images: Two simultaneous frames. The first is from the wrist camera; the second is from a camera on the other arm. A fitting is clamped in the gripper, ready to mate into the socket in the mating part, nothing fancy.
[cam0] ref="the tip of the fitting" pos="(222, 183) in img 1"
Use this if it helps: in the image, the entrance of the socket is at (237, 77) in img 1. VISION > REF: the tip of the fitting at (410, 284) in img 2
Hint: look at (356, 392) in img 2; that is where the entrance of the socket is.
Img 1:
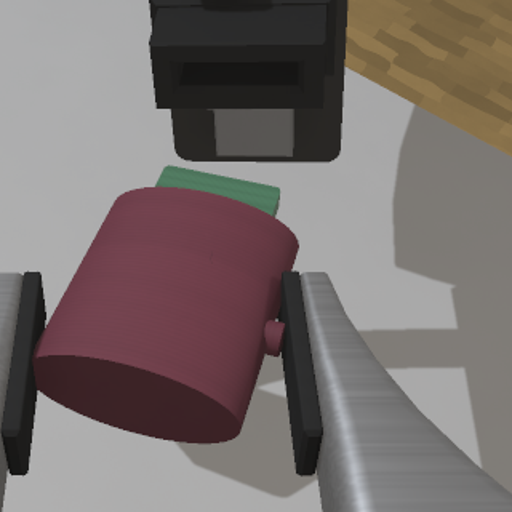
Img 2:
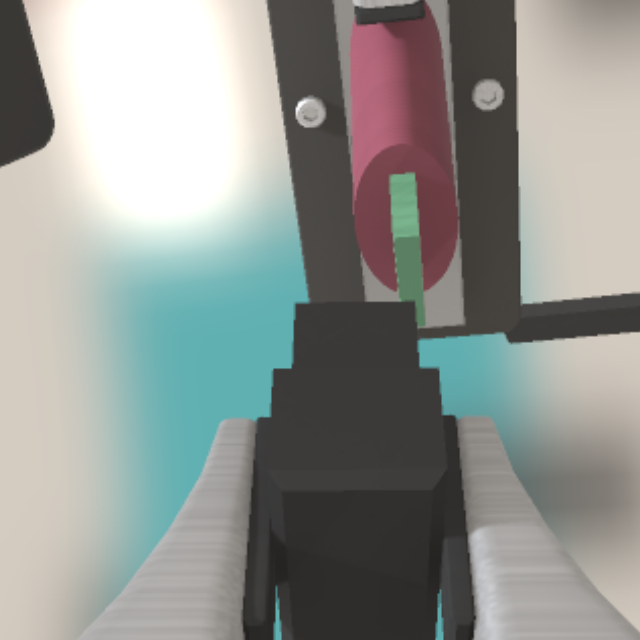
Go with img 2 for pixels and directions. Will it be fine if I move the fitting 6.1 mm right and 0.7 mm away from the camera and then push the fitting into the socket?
No. That move goes the wrong way. Tilt the fitting's back end 10° away from the camera, pivoting on its tip. Twist it 5° counterclockwise, as seen from its back end. Shift the fitting 6.1 mm left and 0.7 mm away from the camera. Then push it straight in.
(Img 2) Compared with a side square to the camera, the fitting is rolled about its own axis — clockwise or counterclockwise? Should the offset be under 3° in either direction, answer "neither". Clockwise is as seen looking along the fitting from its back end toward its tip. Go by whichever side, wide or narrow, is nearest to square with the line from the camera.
neither
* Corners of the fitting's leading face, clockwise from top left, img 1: (168, 165), (278, 187), (277, 202), (168, 180)
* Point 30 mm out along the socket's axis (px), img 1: (217, 218)
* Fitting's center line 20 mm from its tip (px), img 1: (177, 287)
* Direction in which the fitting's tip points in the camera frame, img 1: [0.32, -0.66, 0.68]
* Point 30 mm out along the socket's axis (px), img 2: (354, 217)
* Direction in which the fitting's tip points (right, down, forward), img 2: [0.00, 0.81, -0.58]
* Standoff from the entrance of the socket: 16.2 mm
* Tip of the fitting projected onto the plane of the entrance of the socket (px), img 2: (416, 386)
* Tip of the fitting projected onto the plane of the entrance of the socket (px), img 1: (232, 112)
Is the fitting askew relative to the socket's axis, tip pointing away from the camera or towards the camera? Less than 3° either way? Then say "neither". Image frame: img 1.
neither
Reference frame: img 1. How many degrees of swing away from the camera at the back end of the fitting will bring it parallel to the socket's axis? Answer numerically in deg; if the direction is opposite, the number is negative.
-1
